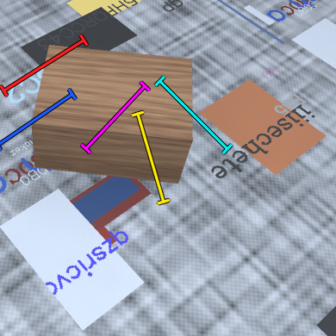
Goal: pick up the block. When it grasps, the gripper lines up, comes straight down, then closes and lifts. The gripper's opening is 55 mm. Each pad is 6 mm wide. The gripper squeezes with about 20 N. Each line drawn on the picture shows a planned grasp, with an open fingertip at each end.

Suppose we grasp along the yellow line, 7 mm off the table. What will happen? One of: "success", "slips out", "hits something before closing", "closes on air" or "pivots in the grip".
hits something before closing
